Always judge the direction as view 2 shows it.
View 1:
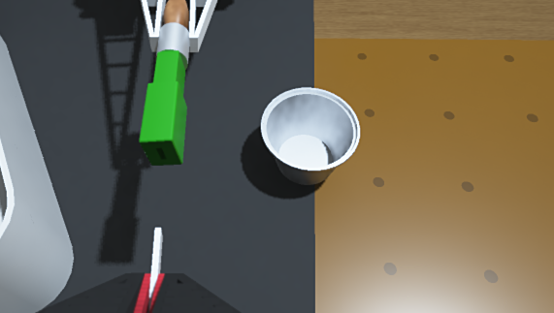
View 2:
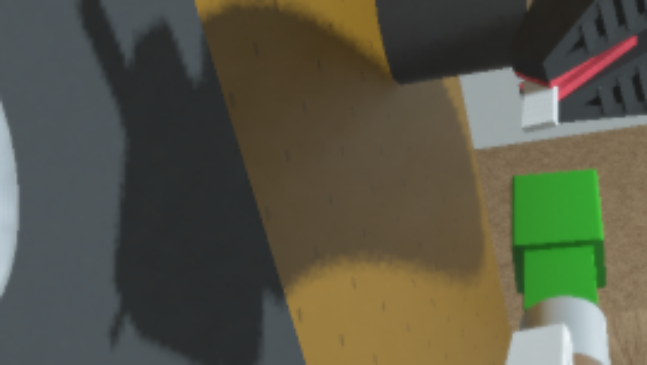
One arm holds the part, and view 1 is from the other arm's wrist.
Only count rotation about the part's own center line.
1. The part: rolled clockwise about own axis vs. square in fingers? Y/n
yes
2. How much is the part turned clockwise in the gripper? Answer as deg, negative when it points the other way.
+10
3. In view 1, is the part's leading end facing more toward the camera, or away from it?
toward
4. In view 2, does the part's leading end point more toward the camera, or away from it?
away
